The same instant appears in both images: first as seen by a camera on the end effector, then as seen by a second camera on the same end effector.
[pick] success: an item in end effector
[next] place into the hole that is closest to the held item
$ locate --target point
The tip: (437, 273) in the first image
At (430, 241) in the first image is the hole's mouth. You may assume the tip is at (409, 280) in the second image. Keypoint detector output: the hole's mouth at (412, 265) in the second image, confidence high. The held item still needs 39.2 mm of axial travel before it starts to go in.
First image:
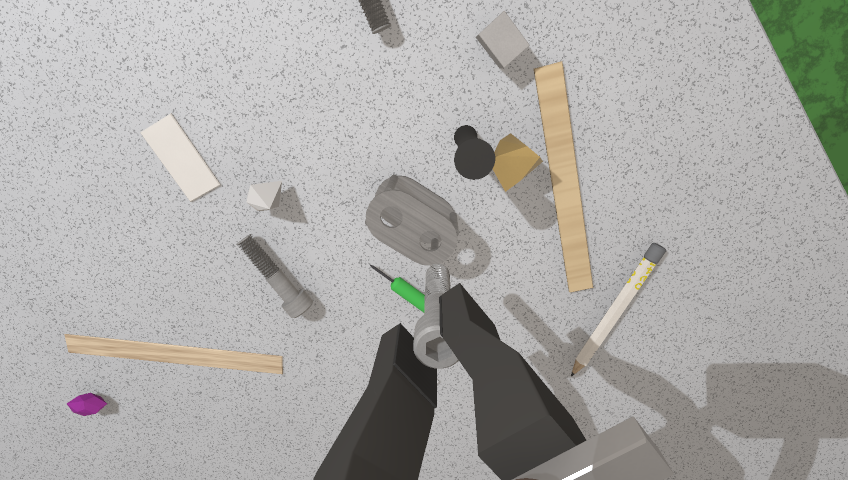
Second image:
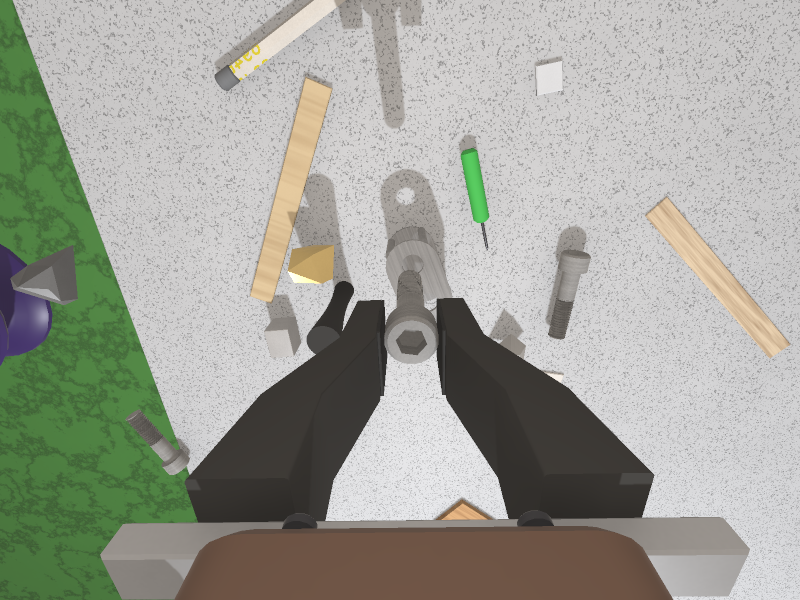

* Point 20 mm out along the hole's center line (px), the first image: (429, 254)
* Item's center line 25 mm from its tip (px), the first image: (438, 298)
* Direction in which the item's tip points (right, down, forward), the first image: [0.02, -0.36, 0.93]
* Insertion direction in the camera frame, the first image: [0.04, -0.35, 0.93]
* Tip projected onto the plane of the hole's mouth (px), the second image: (408, 257)
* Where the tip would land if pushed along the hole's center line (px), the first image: (438, 244)
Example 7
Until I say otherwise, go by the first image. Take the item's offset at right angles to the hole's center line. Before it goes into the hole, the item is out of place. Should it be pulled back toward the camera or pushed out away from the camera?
Pulled back
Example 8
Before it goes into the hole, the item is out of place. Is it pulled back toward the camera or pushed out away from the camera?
Pushed out
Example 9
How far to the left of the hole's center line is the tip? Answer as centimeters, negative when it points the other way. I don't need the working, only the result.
-0.45
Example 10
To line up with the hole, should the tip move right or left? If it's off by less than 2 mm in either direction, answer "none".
Left
